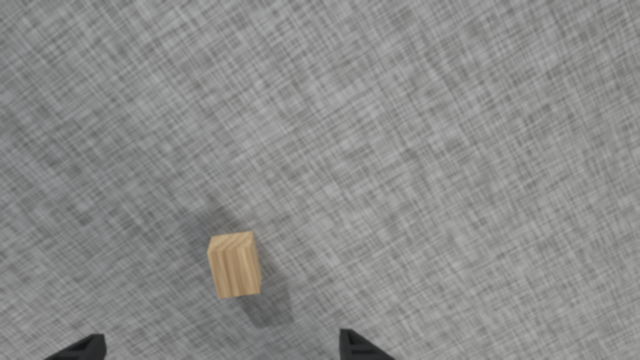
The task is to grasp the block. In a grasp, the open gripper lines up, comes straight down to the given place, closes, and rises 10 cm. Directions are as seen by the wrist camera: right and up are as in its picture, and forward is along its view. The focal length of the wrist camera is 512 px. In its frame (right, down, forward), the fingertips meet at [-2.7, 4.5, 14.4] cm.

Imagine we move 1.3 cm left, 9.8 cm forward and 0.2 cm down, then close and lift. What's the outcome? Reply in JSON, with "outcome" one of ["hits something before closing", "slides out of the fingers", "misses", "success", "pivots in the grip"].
{"outcome": "misses"}
